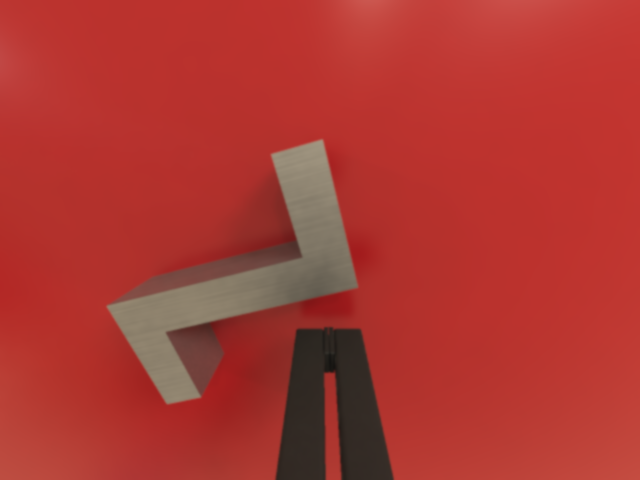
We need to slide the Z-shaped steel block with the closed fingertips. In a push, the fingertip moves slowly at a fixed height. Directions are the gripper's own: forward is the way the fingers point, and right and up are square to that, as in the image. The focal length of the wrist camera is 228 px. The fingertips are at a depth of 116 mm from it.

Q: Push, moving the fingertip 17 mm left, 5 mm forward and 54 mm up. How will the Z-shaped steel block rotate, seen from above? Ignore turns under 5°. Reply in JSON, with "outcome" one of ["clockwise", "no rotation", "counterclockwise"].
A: {"outcome": "counterclockwise"}

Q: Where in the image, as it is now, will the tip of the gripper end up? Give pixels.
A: (290, 233)

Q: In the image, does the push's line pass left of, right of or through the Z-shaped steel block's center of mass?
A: Right of it
